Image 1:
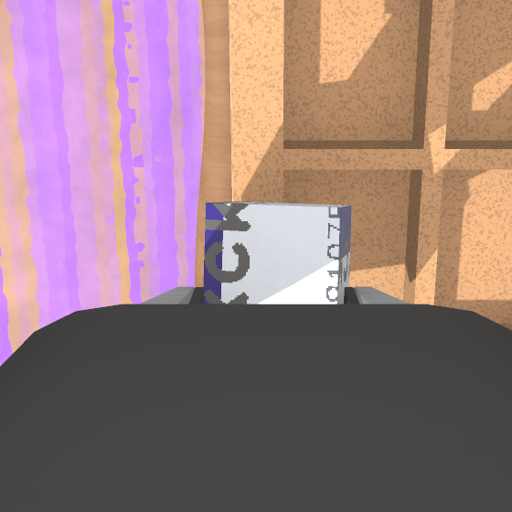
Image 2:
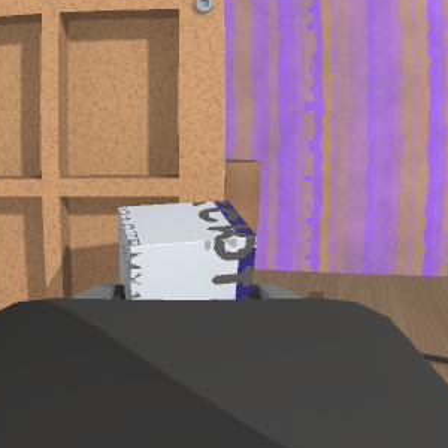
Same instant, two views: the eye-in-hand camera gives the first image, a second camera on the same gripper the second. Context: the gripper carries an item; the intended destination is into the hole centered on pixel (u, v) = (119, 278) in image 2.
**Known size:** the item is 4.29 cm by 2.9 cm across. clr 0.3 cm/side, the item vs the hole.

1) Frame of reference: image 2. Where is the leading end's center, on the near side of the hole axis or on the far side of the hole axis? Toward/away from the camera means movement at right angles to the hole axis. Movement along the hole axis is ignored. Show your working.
Image 2: leading end at (172, 275), hole at (119, 278)
Image 1: leading end at (290, 290), hole at (349, 260)
Let g be the gap along the axis, d the offset away from image 2's camera, and s the offset to the right in image 2
s ≈ 14.2 mm
In image 2 it looks -6.7 mm out along the axis: 0.3 g + 0.94 d - 0.14 s = -6.7
In image 1 it looks 2.4 mm out along the axis: 0.38 g - 0.76 d - 0.53 s = 2.4
Solving: g = 9.8 mm, d = -8.1 mm
Answer: near side
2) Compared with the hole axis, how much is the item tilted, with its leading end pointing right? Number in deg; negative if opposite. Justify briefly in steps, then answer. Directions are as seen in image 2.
Leading end at (172, 275)
10 mm back along its center line: (180, 294)
If it were straight, that would be at (171, 285)
The difference has a component of 11.2 px right
At about 3.87 px/mm, that's 11.2 / 3.87 = 2.9 mm
Its back end leans asin(2.9 / 10) = 17° that way, so its leading end points left
Answer: -17
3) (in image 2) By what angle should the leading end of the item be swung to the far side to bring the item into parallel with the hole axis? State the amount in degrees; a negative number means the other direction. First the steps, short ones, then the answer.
Leading end at (172, 275)
10 mm back along its center line: (180, 294)
If it were straight, that would be at (171, 285)
The difference has a component of 6.6 px to the far side
At about 3.7 px/mm, that's 6.6 / 3.7 = 1.8 mm
Its back end leans asin(1.8 / 10) = 10° that way, so its leading end points to the near side
Answer: 10
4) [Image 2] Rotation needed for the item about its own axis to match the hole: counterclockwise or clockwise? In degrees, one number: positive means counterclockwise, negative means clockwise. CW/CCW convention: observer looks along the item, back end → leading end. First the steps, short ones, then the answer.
Across its leading end, its midline runs from (120, 280) to (223, 270)
Matched to the hole, that would run from (120, 280) to (223, 270)
So it's rolled about 0°
Answer: 0
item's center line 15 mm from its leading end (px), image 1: (276, 300)
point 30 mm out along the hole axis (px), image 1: (367, 312)
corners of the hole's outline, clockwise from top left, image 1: (283, 169), (422, 169), (411, 345), (282, 345)
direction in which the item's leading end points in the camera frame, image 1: [0.23, 0.02, 0.97]
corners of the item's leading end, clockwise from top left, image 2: (118, 206), (227, 200), (218, 332), (122, 343)
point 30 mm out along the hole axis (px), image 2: (105, 311)
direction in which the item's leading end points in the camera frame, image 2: [-0.23, -0.36, 0.91]
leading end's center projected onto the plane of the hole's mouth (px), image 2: (173, 266)
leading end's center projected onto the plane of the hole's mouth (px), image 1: (289, 274)
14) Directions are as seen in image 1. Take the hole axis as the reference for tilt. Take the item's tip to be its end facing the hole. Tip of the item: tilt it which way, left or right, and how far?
10° to the left
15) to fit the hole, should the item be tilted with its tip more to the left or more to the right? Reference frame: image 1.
left
